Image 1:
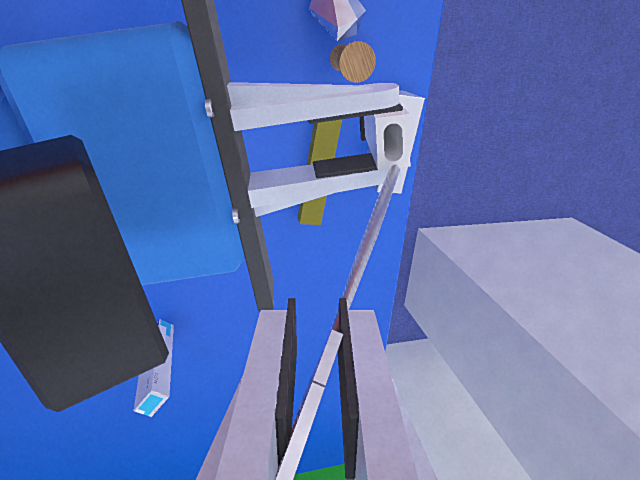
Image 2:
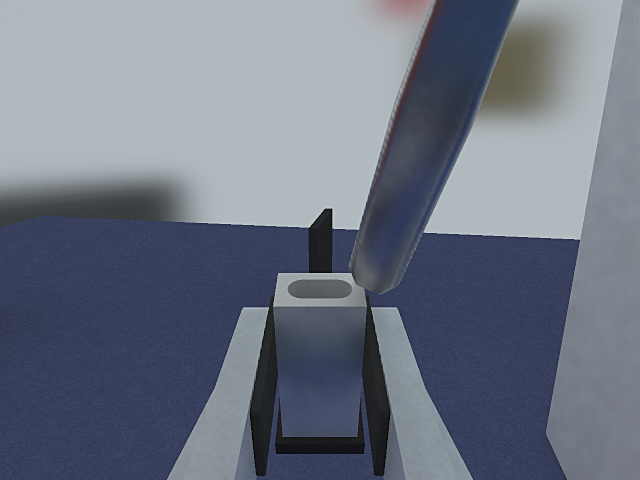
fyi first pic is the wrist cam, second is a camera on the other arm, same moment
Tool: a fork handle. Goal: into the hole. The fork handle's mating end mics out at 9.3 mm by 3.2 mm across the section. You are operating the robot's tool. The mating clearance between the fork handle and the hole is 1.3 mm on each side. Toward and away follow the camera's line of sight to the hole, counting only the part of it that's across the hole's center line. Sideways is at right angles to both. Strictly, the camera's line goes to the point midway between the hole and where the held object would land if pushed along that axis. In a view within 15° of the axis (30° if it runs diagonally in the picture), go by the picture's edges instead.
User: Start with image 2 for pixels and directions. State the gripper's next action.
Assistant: Tilt the fork handle's back end 7.9° left and 19.4° farther from the camera, pivoting on its leading end. Turn it 22.2° counterclockwise, as seen from its back end. Move the fork handle 8.9 mm left. Then slide it straight in.
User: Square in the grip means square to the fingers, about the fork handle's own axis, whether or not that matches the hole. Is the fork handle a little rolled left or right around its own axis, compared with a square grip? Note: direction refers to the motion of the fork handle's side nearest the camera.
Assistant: left
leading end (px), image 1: (393, 172)
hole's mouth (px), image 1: (393, 142)
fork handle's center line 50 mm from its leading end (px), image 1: (353, 281)
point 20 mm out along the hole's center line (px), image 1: (406, 166)
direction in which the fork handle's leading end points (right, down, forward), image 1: [0.31, -0.60, 0.74]
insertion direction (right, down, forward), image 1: [-0.02, -0.50, 0.87]
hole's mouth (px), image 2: (320, 288)
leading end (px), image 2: (369, 285)
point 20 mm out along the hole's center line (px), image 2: (320, 186)
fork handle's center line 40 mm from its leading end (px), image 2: (445, 79)
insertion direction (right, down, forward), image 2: [0.00, 0.86, 0.51]
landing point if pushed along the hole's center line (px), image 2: (369, 290)
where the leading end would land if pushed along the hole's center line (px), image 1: (392, 170)
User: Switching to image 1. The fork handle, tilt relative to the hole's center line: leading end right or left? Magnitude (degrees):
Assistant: right, 20.8°
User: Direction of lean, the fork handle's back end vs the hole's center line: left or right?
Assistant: left
